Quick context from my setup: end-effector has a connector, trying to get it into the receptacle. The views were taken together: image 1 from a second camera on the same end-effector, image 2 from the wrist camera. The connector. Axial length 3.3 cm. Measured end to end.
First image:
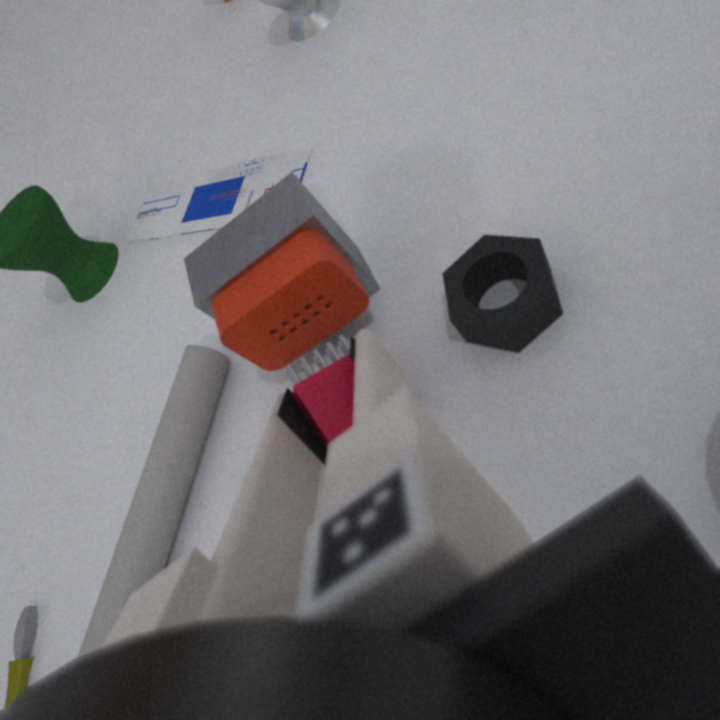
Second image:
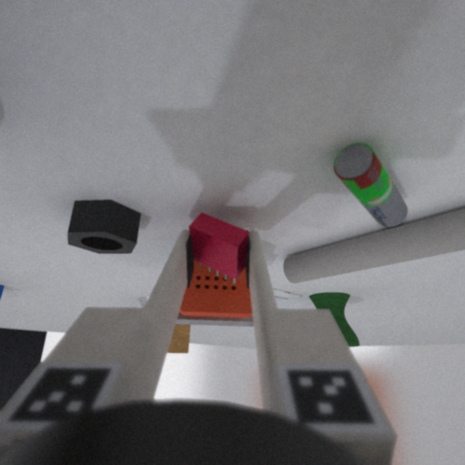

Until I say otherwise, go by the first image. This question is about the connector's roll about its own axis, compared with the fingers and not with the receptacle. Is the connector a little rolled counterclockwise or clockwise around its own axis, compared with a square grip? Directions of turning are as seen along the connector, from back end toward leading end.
Clockwise
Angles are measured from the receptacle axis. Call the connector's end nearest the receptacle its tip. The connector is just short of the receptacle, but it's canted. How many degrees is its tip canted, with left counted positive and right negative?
+12°
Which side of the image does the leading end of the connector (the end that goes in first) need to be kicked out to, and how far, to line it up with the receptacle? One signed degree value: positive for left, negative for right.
-12°
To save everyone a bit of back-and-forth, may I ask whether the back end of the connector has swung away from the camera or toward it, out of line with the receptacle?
Away
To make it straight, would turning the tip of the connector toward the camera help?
No
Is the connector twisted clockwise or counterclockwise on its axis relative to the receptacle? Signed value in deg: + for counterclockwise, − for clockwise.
-29
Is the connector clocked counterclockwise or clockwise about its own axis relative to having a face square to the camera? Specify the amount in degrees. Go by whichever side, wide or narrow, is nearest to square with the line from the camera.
14 degrees clockwise
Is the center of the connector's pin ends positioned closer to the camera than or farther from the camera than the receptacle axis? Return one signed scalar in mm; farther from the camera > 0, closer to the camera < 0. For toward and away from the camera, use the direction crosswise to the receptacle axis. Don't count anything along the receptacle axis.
3.5
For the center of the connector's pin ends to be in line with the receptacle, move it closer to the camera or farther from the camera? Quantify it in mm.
3.5 mm closer
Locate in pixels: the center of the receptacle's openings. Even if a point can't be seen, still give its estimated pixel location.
[301, 319]
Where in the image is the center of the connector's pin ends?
[314, 353]
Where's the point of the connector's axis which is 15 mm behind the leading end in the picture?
[339, 389]
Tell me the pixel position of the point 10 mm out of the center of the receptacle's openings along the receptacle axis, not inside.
[309, 340]
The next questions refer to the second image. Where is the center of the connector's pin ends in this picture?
[220, 270]
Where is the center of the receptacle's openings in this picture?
[216, 282]
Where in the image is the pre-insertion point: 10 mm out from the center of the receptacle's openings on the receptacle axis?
[216, 278]
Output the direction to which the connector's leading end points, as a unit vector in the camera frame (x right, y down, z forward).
[-0.01, 0.68, 0.73]
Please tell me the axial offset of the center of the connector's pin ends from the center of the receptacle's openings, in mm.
13.3
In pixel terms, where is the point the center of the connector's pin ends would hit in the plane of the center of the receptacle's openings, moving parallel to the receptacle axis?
[218, 277]
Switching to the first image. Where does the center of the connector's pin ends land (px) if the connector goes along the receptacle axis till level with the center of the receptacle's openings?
[303, 325]
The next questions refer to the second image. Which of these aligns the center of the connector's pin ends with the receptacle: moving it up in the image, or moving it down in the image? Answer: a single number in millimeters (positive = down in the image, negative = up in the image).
3.2
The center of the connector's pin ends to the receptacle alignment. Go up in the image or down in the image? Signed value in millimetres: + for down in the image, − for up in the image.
3.2
